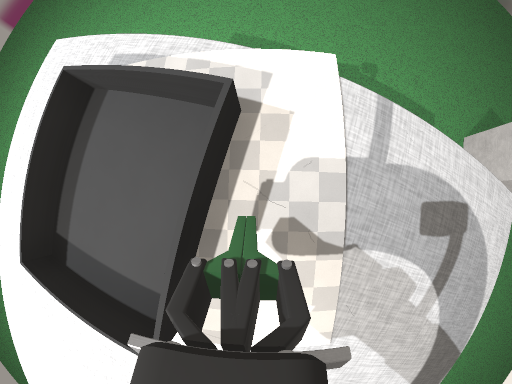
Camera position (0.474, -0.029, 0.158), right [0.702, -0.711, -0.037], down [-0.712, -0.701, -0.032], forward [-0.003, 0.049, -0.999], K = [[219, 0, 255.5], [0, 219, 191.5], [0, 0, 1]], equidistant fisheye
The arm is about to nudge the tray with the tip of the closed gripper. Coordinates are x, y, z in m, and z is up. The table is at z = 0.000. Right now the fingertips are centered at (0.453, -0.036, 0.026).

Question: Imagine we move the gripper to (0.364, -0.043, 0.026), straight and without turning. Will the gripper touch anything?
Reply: Yes.

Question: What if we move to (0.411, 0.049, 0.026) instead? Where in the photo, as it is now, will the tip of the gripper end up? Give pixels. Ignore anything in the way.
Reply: (123, 184)

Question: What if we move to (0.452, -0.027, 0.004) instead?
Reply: (239, 218)

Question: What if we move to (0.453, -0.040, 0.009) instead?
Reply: (253, 231)

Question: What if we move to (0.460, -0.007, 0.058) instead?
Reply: (209, 186)

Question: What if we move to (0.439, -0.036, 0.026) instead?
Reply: (231, 246)

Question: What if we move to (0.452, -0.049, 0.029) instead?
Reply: (261, 247)
